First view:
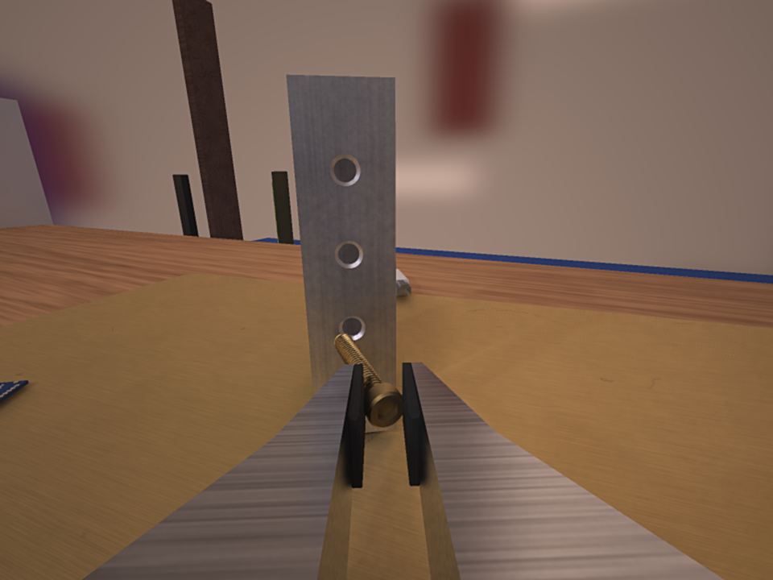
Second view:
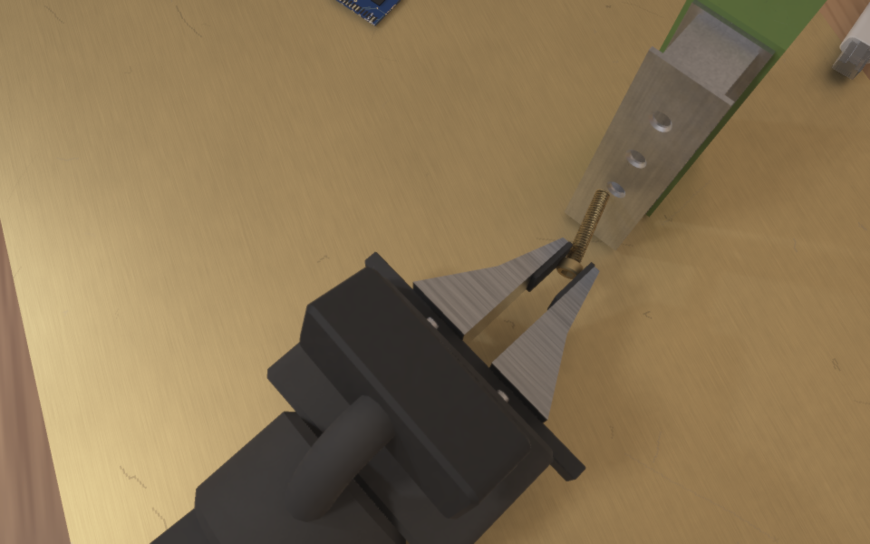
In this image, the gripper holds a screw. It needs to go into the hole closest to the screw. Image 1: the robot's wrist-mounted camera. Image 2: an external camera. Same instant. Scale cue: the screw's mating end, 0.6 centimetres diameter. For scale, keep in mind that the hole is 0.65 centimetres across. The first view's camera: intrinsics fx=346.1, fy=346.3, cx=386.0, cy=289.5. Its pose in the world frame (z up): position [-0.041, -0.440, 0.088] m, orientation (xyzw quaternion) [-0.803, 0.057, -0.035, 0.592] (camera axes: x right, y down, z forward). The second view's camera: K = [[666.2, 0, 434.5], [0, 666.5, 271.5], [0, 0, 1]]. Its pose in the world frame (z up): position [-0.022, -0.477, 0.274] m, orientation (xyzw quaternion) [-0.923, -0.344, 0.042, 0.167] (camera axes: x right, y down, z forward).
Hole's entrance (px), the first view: (352, 328)
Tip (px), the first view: (342, 341)
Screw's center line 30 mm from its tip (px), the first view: (375, 392)
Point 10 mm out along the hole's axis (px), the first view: (353, 341)
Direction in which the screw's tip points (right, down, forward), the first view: [-0.38, -0.28, 0.88]
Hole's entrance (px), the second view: (616, 189)
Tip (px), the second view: (603, 193)
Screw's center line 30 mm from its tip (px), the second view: (574, 257)
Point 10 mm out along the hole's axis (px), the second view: (601, 207)
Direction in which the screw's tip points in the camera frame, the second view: [0.44, -0.85, 0.31]
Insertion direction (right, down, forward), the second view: [0.65, -0.71, 0.28]
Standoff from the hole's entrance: 3 mm
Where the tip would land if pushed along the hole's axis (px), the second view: (607, 188)
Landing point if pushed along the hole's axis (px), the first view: (342, 337)

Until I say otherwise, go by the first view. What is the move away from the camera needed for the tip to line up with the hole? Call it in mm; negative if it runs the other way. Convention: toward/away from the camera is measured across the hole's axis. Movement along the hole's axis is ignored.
-3

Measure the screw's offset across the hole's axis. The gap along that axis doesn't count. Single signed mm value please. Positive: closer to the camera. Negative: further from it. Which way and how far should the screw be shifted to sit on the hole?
3
